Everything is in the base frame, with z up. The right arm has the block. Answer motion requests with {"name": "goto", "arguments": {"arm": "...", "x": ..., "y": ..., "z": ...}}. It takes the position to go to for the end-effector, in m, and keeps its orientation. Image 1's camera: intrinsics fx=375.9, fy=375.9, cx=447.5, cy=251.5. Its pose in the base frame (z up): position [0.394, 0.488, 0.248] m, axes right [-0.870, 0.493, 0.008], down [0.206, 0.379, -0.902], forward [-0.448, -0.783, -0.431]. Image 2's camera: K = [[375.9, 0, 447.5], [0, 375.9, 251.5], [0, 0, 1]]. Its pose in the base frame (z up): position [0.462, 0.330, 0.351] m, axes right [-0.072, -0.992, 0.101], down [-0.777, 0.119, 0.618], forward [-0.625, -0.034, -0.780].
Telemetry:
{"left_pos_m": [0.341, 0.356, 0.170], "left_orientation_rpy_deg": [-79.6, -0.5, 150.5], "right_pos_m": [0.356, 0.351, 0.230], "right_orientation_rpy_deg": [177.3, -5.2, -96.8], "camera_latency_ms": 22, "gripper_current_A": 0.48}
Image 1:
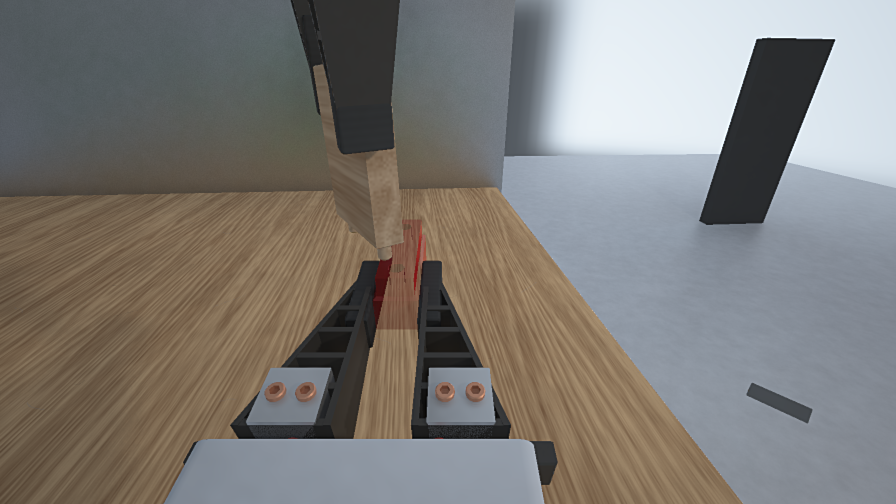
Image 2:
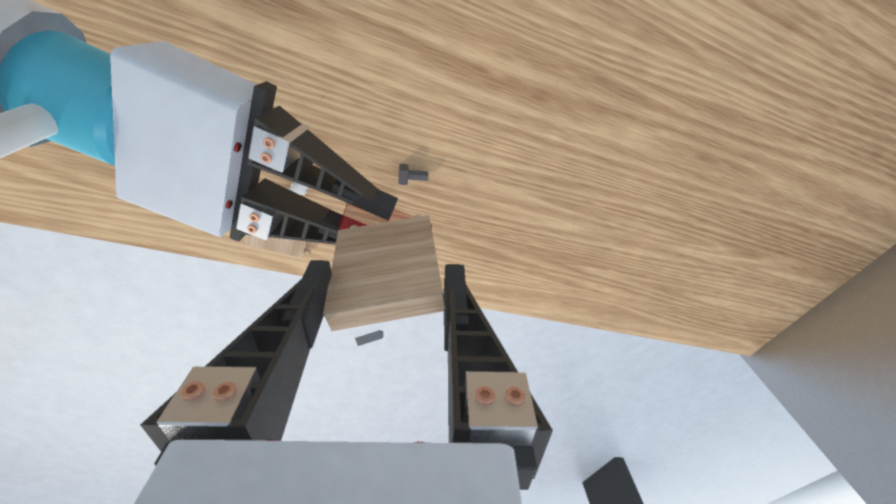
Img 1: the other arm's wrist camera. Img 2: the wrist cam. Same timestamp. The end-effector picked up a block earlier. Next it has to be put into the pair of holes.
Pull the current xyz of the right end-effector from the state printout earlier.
[0.356, 0.351, 0.230]
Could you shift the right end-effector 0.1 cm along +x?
{"name": "goto", "arguments": {"arm": "right", "x": 0.357, "y": 0.351, "z": 0.230}}
